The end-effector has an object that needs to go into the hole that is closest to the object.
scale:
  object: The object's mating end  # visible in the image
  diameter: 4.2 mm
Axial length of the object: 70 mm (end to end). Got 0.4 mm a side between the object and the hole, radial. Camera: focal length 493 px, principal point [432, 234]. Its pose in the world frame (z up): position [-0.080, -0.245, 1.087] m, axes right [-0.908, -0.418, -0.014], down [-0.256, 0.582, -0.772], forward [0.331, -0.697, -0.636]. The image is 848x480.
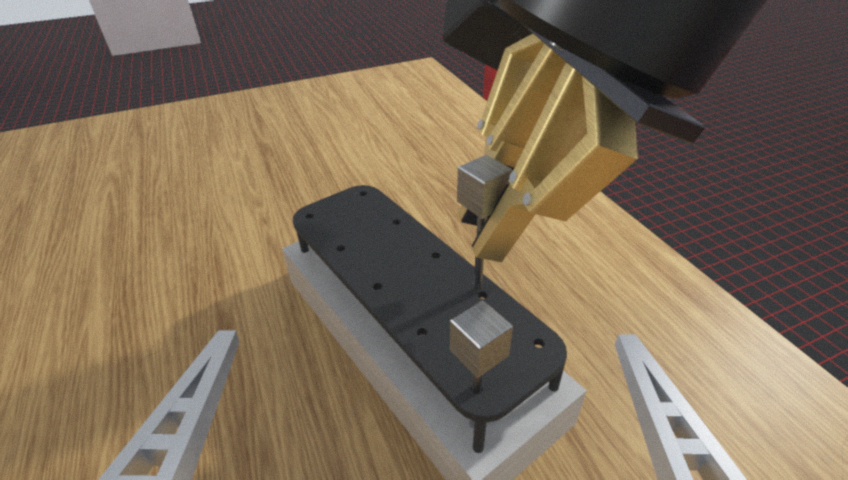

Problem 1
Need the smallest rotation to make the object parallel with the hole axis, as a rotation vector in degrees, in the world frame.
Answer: [0, 0, 0]
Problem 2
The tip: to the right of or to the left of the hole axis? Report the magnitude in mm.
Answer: Left, 3 mm
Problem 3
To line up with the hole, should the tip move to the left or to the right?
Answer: Right
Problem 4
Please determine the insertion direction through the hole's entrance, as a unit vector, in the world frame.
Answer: [0.00, 0.00, -1.00]
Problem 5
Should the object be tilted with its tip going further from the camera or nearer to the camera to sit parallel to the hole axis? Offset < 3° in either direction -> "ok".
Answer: ok
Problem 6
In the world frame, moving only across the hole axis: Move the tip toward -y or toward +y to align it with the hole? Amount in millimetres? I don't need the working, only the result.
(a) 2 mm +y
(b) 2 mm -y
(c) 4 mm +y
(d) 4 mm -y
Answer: a
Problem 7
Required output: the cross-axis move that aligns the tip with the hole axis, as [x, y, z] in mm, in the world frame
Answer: [-3.4, 2.0, 0.0]
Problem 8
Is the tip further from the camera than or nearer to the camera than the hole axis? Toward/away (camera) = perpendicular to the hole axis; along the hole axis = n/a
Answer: Further
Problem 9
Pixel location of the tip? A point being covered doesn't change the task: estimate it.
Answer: [477, 288]
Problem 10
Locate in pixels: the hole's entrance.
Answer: [482, 295]
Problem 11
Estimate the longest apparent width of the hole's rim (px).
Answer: 10 px
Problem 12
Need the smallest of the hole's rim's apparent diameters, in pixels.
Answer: 7 px
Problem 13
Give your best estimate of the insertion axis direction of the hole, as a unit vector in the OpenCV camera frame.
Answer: [0.01, 0.77, 0.64]
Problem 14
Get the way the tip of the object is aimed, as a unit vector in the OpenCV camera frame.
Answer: [0.01, 0.77, 0.64]
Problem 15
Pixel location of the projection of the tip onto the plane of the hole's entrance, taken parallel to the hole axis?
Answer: [477, 290]
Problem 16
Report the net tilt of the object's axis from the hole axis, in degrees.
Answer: 0°
